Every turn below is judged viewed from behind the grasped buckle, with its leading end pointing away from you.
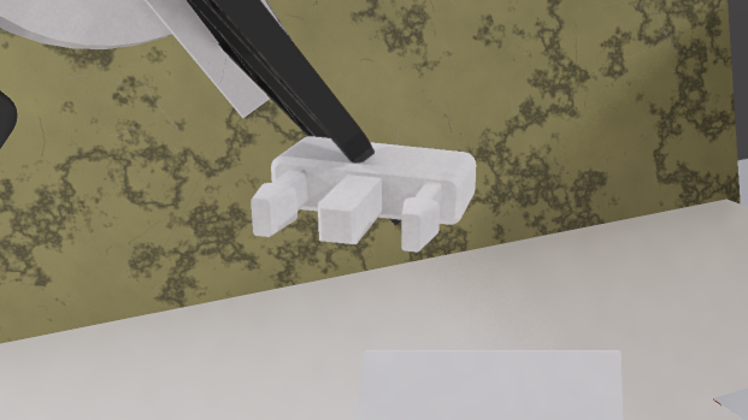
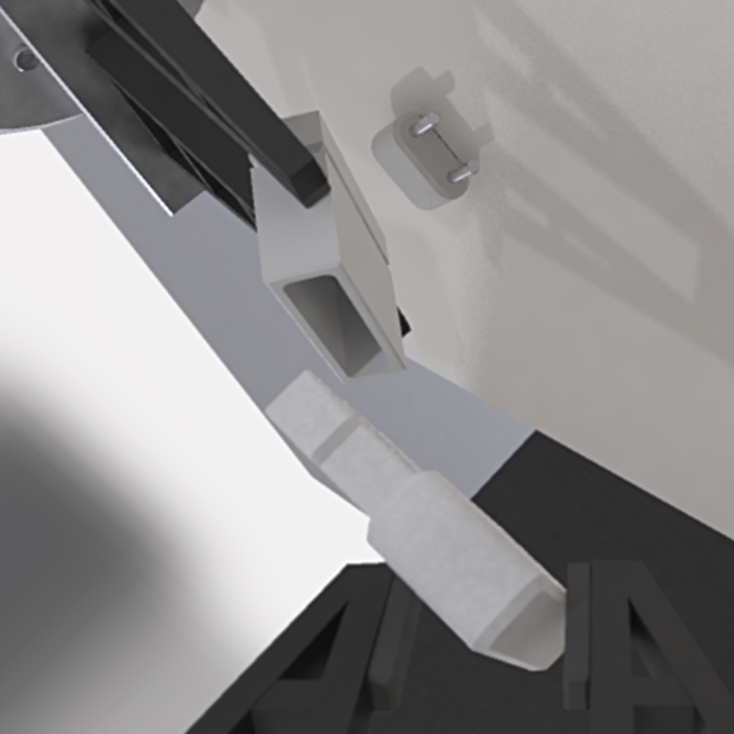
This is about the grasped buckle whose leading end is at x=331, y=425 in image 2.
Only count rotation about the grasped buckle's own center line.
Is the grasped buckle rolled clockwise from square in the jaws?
no
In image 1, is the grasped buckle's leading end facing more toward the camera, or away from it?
toward
